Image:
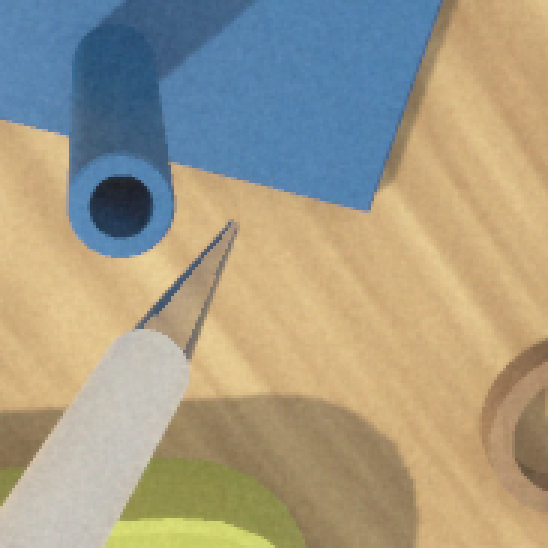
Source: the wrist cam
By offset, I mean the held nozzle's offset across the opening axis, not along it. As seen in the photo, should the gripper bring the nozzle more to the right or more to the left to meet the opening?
It should bring it more to the left.
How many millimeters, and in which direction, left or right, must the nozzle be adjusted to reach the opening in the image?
11.6 mm, left
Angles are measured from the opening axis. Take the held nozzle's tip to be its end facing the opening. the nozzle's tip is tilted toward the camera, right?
no
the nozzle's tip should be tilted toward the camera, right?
yes
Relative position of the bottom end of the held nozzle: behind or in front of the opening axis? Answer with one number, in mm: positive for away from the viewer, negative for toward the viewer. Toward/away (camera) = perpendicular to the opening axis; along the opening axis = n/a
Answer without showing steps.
4.1
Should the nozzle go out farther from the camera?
No
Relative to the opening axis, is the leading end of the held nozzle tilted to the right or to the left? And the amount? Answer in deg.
14.3 degrees right
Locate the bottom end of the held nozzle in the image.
(232, 226)
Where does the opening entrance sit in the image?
(121, 206)
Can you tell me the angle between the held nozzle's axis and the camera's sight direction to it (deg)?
19.8
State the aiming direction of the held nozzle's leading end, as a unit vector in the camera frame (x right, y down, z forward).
[0.25, -0.49, 0.83]
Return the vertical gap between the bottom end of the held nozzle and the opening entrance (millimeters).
0.3
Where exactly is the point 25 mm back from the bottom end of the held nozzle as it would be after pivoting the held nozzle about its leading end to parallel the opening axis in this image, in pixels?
(252, 309)
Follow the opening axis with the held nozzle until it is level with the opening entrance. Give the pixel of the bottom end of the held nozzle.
(232, 225)
